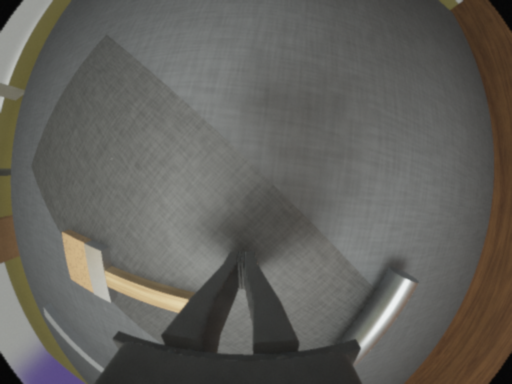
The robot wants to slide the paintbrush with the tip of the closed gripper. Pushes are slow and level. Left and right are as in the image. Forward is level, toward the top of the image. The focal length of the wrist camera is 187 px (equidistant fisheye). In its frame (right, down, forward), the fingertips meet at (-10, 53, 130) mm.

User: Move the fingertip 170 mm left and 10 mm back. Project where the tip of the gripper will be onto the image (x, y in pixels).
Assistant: (83, 252)

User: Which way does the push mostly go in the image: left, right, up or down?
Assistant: left

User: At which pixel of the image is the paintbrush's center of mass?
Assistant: (107, 275)

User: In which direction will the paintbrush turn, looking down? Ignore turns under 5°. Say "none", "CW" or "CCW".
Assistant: CCW
